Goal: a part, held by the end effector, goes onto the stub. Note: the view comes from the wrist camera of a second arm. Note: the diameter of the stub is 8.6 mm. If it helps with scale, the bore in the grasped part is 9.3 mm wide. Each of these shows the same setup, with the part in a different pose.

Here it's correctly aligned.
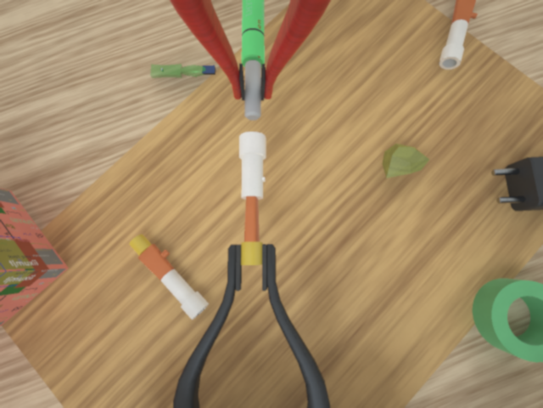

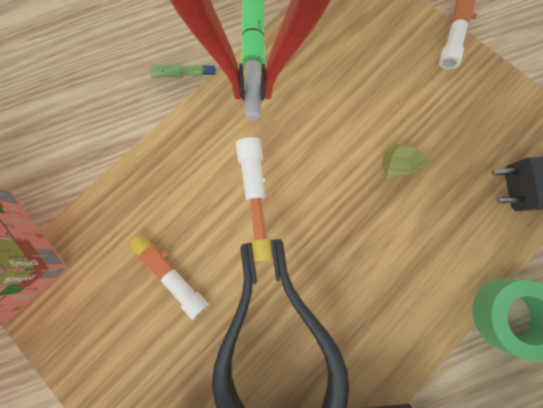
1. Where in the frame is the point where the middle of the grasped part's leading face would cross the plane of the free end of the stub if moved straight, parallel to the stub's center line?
[248, 126]
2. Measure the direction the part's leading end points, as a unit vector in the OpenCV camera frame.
[-0.14, -0.99, 0.09]
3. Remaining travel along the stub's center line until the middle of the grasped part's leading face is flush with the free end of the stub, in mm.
9.2 mm
